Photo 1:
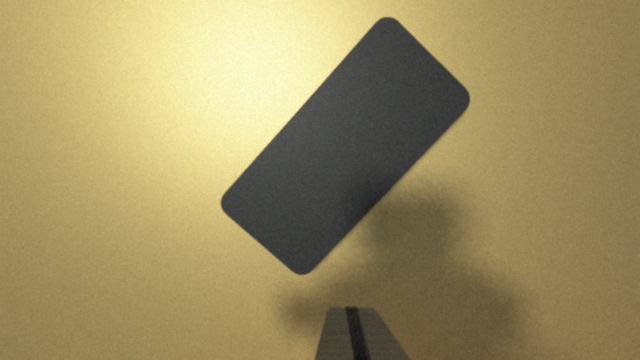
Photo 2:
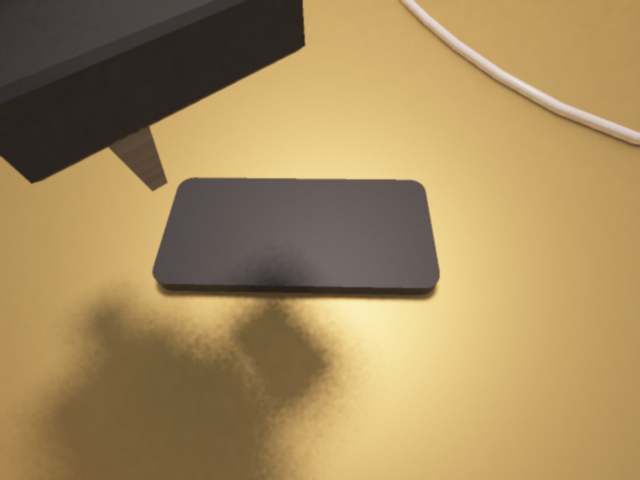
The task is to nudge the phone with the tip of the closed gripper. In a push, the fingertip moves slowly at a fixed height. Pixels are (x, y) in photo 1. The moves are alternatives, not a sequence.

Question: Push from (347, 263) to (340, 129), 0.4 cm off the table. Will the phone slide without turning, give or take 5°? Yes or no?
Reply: No

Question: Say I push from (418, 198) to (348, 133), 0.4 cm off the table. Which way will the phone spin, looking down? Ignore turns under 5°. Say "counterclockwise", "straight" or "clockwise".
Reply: counterclockwise

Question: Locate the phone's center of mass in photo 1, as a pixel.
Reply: (341, 152)

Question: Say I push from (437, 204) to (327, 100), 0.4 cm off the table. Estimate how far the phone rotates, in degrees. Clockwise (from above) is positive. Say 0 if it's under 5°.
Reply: -38

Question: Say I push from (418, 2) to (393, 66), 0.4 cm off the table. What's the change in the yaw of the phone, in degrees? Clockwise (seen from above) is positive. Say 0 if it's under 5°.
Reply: 0

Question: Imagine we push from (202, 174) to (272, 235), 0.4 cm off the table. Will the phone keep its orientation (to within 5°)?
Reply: No.

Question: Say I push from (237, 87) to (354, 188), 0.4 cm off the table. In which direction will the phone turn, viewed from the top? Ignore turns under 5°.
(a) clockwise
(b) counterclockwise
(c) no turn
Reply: b

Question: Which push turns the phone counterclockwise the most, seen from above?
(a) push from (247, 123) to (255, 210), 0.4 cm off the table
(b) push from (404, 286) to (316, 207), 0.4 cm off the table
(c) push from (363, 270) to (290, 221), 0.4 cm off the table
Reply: (a)

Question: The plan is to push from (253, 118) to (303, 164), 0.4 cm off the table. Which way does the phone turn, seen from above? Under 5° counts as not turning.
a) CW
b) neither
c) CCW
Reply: c

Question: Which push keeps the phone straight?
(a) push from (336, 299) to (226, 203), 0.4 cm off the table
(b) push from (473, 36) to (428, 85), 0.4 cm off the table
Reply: (b)
